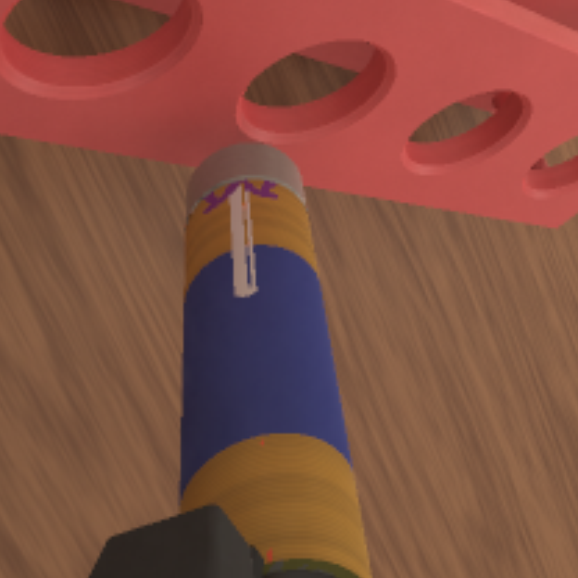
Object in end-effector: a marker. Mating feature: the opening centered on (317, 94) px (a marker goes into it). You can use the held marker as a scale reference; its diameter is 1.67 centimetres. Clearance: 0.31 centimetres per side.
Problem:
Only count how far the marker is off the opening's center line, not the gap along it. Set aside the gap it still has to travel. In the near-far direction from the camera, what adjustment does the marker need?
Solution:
Move it nearer the camera.
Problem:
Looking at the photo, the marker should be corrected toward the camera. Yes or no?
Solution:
Yes
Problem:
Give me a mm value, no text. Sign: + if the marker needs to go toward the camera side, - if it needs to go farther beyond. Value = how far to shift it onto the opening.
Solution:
5
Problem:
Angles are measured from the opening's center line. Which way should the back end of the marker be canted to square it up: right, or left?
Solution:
It should be canted right.
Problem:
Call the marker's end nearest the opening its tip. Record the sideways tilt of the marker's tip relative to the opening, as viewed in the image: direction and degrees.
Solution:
Right, 5°
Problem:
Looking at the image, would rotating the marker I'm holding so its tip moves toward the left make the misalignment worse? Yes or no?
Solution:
No
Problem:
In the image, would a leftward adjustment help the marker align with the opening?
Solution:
No
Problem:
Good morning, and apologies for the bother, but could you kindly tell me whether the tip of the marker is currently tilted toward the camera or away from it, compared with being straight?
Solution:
Away
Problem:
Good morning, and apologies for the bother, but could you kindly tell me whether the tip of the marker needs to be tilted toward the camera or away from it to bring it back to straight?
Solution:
Toward
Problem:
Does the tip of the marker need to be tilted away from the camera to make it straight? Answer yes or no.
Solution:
no
